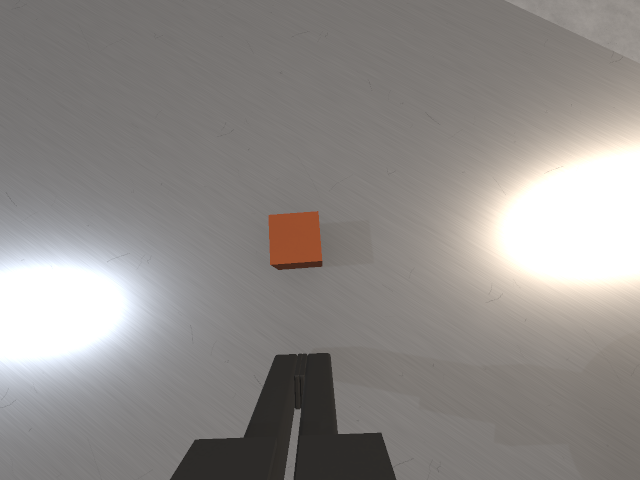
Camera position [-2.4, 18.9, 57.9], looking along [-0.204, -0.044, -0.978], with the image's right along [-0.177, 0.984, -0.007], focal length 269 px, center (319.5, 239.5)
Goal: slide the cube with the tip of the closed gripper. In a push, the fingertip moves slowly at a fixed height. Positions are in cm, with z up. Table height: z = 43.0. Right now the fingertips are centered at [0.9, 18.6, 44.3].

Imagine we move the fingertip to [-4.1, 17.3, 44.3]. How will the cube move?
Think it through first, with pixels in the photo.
The push goes from [303, 367] to [296, 258].
In the photo, it goes mostly up.
The center of mass is at [297, 242].
The push's line passes through the center of mass.
Pushing up, through the center of mass, slides it with almost no turn.
Answer: It slides along with almost no turn.
